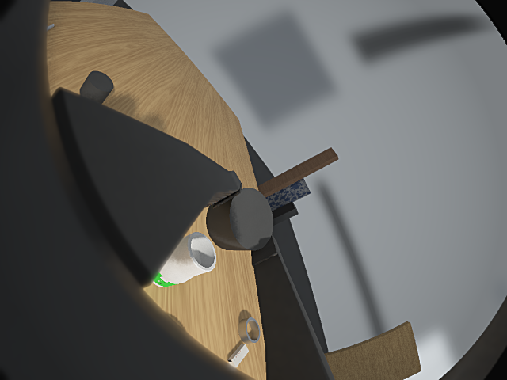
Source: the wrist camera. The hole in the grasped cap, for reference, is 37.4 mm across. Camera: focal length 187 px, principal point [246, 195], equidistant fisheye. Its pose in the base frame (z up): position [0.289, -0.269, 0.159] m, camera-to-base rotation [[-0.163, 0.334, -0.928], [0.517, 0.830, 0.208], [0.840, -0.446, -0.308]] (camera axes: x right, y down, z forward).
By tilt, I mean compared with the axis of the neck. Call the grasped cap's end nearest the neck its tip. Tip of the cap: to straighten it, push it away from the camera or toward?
Toward
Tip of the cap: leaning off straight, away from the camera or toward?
Away
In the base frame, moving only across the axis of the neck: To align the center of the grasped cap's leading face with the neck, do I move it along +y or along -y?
+y
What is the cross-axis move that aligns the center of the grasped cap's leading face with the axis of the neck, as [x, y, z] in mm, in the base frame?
[1.7, 12.5, 0.0]
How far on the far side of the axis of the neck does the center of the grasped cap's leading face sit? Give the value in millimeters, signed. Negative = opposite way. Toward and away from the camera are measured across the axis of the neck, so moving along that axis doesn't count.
-3
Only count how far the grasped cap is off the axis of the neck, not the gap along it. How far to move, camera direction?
3 mm away from the camera.
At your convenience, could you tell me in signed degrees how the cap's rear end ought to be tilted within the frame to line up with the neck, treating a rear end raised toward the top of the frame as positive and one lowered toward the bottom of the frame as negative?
+12°
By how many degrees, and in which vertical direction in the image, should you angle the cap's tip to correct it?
12° down
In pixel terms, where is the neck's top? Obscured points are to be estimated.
[203, 251]
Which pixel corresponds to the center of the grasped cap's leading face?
[229, 222]
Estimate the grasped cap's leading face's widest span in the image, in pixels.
55 px
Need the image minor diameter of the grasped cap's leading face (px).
42 px
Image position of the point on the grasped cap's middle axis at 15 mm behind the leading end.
[243, 220]
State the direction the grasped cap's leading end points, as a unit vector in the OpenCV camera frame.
[-0.70, 0.21, 0.68]
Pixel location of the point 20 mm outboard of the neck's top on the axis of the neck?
[221, 243]
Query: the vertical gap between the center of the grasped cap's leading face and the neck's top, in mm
35 mm
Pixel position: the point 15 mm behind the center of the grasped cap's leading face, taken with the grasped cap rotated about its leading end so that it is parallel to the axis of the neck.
[246, 214]
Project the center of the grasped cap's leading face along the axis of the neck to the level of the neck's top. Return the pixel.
[195, 238]
